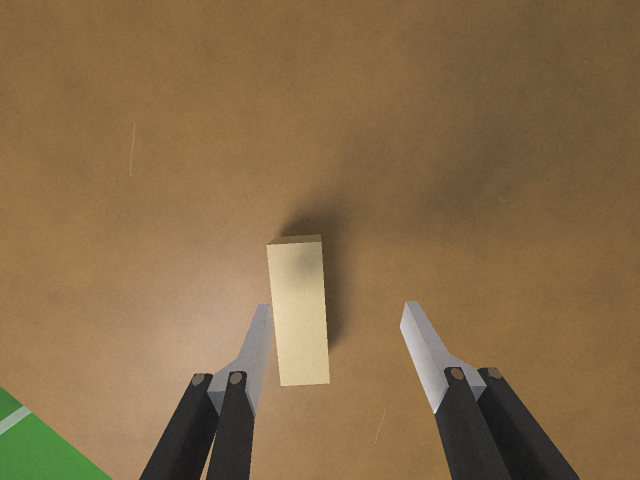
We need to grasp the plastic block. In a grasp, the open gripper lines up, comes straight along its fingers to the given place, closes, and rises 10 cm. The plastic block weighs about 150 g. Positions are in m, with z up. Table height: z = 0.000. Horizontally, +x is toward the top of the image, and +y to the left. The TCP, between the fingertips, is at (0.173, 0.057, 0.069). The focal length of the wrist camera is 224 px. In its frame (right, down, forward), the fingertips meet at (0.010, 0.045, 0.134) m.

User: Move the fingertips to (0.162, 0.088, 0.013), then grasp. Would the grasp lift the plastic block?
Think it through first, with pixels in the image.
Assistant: Open fingertips: (249, 296) and (341, 294)
Their height above the table: 0.013 m
Way in: clear.
The fingers overlap it by 0.029 m from their tips.
Width at the pads: 0.038 m
Once gripped, the pads press on it head-on.
Weight: about 150 g
Center of mass: (301, 306)
The pads can hold that.
Answer: Yes
